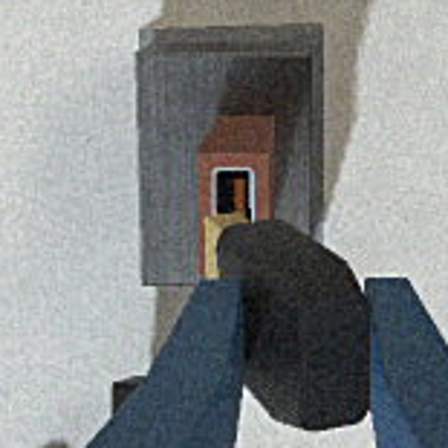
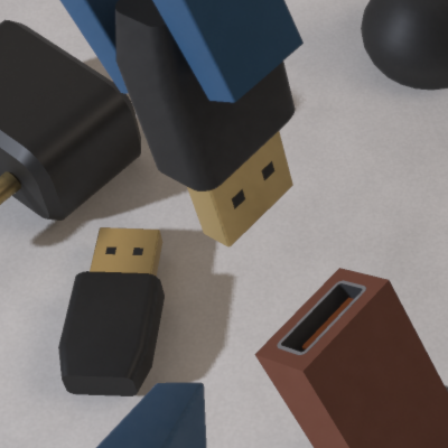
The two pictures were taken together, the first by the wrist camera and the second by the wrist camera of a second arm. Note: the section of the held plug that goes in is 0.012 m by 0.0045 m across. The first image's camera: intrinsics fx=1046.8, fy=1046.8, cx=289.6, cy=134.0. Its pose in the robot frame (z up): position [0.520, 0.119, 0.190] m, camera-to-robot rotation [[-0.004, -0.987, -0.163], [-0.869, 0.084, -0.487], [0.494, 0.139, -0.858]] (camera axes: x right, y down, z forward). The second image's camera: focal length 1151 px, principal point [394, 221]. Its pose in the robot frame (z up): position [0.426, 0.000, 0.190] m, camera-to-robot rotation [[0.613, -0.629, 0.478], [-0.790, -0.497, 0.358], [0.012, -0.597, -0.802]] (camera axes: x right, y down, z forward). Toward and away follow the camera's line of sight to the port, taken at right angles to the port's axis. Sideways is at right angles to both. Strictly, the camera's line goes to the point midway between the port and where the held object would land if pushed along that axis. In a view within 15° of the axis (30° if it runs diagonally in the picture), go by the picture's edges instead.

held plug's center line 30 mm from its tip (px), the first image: [317, 347]
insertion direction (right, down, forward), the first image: [0.01, -0.16, 0.99]
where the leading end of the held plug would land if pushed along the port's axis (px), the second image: [315, 322]
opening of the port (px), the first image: [233, 214]
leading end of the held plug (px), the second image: [249, 209]
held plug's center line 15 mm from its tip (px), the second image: [221, 121]
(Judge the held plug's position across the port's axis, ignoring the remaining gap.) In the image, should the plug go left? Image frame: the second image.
No
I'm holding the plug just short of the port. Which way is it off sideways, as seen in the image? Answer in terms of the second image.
Left.
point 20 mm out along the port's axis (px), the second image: [253, 198]
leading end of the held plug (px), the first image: [222, 261]
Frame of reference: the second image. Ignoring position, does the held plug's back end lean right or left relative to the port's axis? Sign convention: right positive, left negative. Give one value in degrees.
9
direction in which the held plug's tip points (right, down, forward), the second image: [0.11, 0.66, 0.75]
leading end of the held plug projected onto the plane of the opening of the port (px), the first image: [232, 222]
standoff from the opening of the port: 19.2 mm
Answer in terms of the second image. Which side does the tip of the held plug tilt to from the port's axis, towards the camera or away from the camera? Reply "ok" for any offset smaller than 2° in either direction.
away
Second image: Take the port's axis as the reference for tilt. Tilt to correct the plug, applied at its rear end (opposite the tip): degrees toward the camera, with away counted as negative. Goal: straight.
-20°
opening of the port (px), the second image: [322, 316]
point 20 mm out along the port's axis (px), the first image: [223, 253]
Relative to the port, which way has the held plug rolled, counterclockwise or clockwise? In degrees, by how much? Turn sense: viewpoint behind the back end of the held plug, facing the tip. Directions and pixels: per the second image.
counterclockwise, 1°
